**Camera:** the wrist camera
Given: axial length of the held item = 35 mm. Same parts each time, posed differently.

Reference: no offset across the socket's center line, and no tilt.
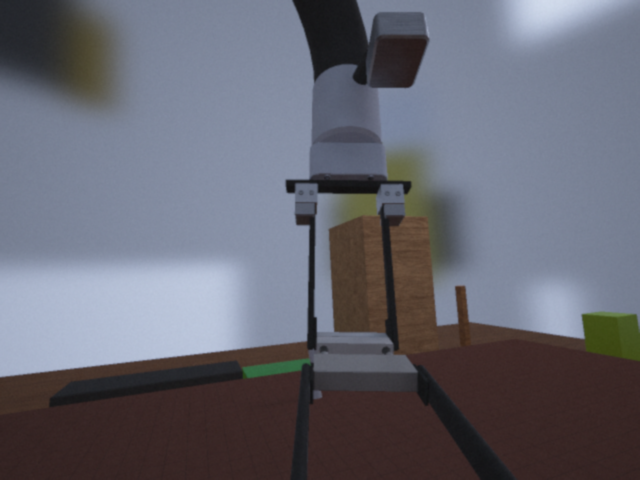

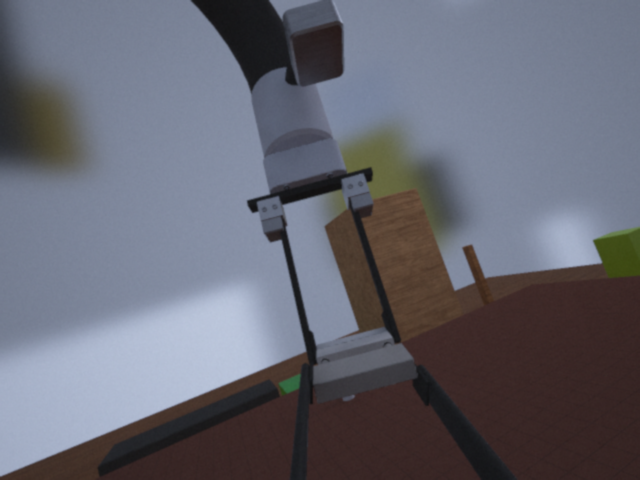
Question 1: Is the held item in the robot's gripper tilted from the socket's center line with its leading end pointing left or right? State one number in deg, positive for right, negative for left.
0
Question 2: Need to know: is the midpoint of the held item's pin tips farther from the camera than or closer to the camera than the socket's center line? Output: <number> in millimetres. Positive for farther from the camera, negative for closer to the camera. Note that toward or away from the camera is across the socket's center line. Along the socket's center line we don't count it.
0.0
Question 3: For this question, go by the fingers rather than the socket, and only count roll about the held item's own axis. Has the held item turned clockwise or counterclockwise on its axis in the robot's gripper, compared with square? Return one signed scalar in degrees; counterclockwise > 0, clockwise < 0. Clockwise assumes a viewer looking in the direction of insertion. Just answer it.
16
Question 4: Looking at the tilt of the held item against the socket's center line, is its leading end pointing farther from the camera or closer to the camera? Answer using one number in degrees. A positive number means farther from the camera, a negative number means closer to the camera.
0
